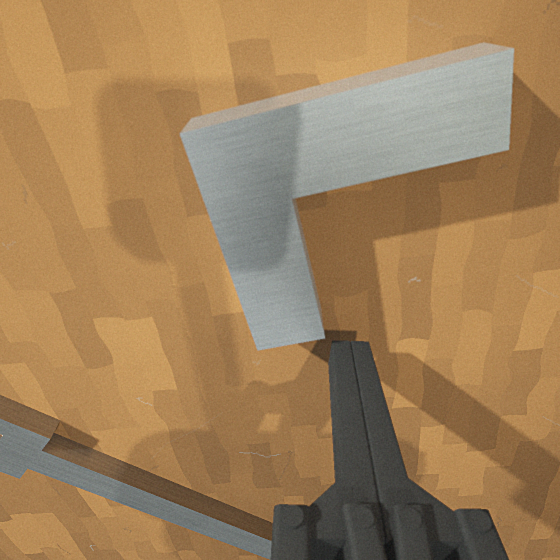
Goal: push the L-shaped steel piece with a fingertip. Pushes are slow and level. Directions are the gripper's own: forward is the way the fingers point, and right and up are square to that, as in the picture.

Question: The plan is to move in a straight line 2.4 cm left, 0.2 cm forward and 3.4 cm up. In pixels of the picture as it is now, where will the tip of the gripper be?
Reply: (281, 262)

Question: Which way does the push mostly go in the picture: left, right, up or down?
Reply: up

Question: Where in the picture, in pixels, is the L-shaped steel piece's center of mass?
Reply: (312, 191)

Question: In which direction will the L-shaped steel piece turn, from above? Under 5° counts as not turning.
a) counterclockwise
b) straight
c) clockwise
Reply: c

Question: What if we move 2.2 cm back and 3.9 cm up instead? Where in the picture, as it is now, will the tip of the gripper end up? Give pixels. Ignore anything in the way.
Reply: (382, 306)

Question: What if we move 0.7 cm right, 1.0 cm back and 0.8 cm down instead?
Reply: (370, 394)

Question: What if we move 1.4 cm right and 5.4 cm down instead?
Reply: (364, 447)
